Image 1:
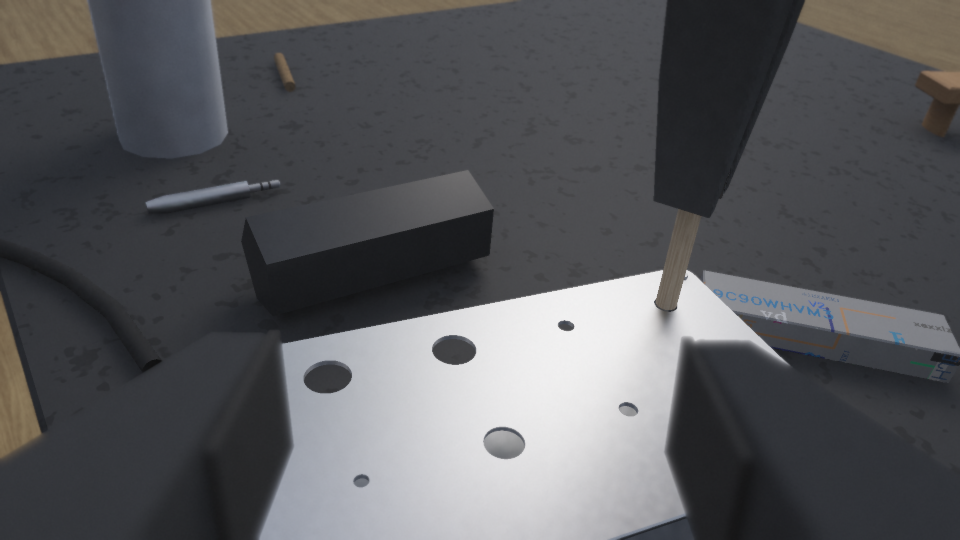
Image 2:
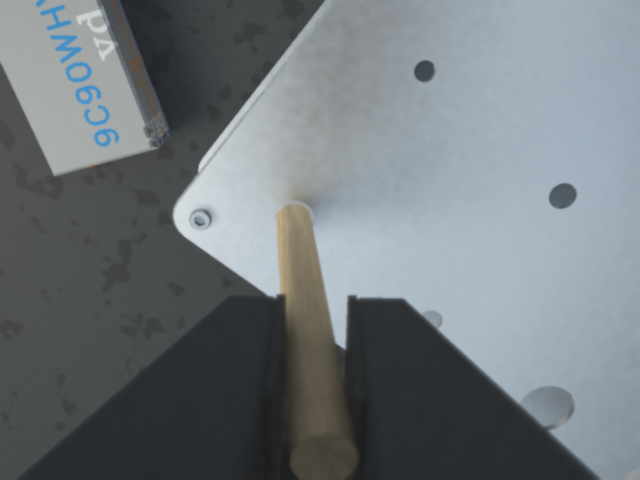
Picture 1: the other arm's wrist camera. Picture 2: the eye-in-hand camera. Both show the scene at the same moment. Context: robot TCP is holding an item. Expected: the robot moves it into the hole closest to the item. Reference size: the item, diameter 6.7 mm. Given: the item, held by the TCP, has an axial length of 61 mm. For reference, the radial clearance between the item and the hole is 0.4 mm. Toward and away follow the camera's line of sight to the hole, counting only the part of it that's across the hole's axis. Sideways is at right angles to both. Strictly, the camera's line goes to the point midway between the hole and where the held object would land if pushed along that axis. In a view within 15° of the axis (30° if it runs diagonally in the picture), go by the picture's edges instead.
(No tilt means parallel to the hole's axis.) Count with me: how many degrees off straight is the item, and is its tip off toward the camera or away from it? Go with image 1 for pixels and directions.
5.2 degrees, away from the camera.
